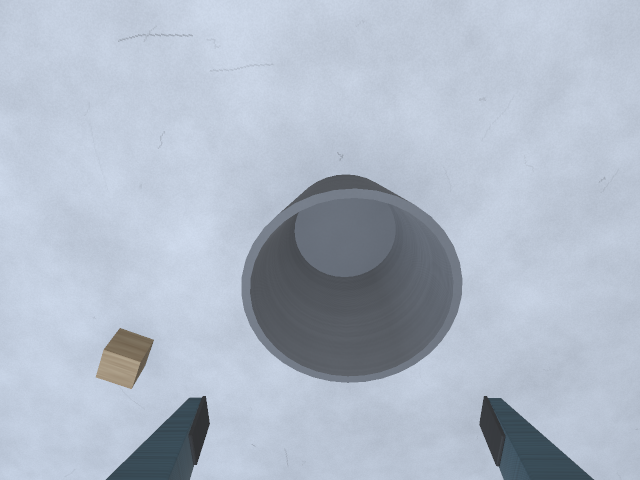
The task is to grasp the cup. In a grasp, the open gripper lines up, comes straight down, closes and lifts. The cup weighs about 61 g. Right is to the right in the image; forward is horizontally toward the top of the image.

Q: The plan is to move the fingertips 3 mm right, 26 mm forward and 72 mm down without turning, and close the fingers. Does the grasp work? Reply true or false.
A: true

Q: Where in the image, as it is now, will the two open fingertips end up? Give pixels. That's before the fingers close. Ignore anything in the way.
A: [246, 256] and [446, 255]
